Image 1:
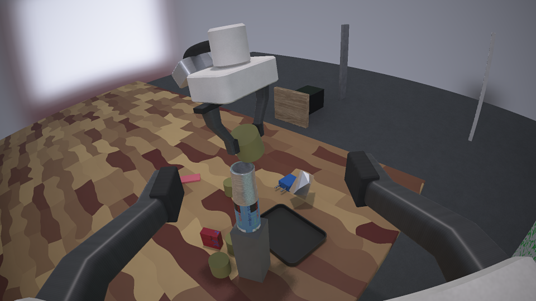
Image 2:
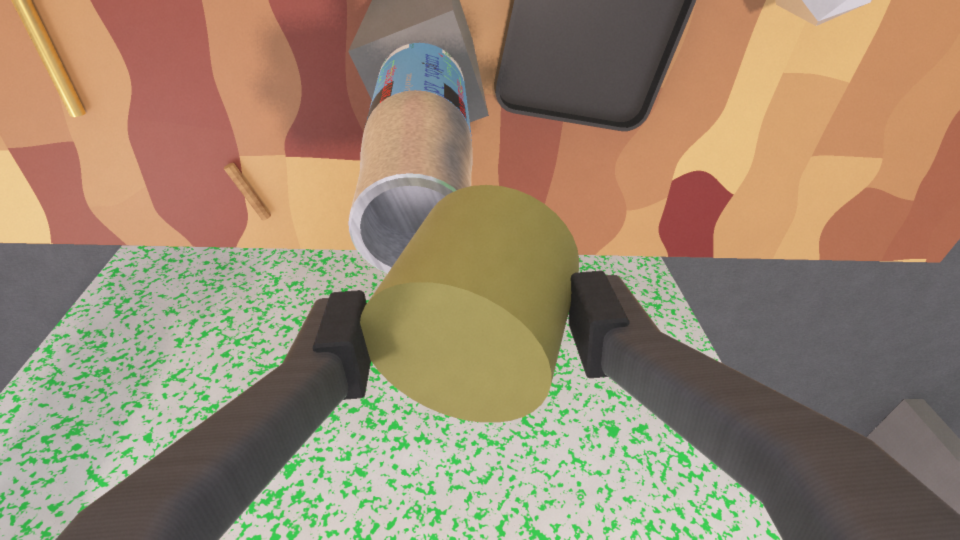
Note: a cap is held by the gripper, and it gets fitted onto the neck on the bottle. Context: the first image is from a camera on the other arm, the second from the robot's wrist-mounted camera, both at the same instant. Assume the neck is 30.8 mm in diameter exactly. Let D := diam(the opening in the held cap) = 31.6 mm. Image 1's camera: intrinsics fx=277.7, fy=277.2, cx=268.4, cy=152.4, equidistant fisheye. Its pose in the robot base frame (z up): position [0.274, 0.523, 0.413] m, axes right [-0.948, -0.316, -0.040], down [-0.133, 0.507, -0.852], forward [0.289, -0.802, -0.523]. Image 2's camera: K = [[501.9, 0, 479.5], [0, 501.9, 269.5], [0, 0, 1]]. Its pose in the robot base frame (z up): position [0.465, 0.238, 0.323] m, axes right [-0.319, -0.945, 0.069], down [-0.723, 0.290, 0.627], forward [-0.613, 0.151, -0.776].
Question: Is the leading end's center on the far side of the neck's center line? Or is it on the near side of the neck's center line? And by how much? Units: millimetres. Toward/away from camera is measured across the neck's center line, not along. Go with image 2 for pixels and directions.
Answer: 1.1 mm to the near side

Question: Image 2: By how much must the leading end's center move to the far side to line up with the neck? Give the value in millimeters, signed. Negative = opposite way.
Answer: 1.1

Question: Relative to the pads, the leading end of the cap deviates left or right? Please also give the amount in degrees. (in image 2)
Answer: 21° right

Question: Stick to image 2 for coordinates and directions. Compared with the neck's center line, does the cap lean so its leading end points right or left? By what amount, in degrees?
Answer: 21° right

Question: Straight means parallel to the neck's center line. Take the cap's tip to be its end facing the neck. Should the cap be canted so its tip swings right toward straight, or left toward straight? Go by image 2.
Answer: Left
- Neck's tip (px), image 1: [242, 167]
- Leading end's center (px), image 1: [250, 151]
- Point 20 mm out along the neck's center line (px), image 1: [240, 153]
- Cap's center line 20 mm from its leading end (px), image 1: [246, 140]
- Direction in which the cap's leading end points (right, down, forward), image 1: [0.24, 0.63, 0.74]
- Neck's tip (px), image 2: [412, 231]
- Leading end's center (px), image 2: [498, 255]
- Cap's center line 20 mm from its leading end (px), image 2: [471, 315]
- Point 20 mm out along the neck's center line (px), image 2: [409, 284]
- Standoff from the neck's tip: 12.6 mm
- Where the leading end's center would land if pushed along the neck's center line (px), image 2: [493, 224]
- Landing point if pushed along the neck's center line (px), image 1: [251, 159]

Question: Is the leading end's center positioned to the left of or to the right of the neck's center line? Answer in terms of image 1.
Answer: Right
